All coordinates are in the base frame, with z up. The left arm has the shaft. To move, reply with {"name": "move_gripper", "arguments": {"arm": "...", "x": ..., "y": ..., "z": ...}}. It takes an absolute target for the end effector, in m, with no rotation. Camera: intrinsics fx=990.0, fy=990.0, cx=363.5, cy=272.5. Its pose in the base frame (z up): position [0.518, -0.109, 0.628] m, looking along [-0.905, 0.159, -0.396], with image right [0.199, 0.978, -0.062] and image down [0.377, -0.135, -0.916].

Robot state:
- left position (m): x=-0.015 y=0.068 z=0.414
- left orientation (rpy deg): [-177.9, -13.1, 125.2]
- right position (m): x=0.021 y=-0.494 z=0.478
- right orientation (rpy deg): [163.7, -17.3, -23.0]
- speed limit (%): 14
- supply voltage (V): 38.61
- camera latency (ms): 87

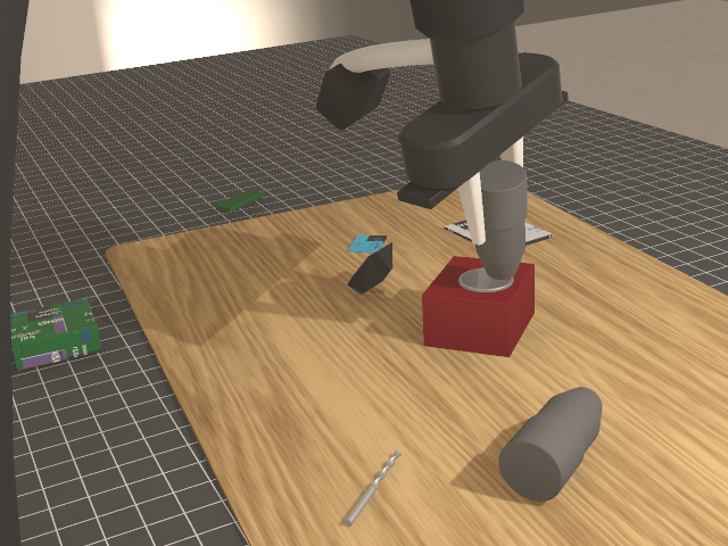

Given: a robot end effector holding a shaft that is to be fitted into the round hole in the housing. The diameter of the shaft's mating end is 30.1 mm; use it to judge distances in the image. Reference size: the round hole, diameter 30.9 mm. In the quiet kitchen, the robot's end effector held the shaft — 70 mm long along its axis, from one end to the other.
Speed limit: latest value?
14%
